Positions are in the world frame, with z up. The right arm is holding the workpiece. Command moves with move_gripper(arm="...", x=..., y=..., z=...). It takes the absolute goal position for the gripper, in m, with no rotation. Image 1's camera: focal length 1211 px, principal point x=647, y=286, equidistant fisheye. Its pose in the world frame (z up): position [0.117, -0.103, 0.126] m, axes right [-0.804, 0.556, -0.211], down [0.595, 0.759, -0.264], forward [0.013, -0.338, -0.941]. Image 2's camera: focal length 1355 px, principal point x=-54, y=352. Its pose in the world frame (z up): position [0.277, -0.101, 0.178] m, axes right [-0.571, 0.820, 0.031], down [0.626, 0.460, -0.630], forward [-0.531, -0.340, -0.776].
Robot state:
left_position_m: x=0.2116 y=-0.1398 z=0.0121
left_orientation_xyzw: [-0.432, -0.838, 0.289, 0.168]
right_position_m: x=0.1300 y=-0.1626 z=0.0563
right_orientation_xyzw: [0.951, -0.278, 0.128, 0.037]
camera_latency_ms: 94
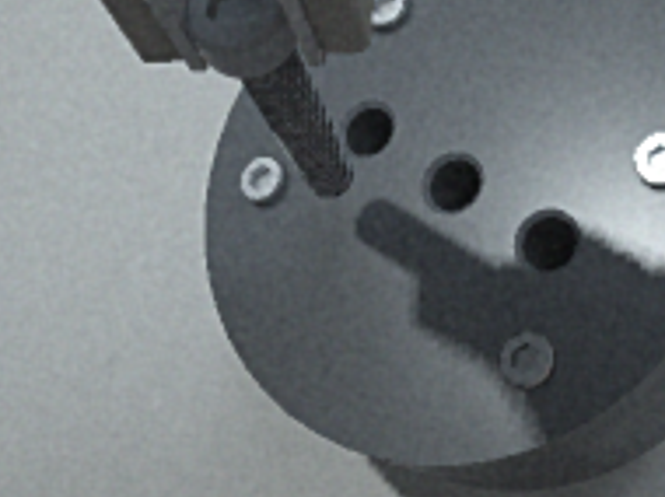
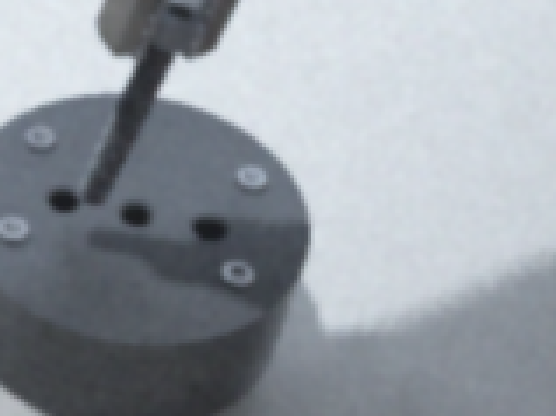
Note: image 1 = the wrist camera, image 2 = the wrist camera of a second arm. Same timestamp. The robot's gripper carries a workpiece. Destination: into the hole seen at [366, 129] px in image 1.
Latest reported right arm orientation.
[0.951, -0.278, 0.128, 0.037]
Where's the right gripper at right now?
x=0.1300 y=-0.1626 z=0.0563
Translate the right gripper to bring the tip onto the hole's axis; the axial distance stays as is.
move_gripper(arm="right", x=0.1258, y=-0.1692, z=0.0563)
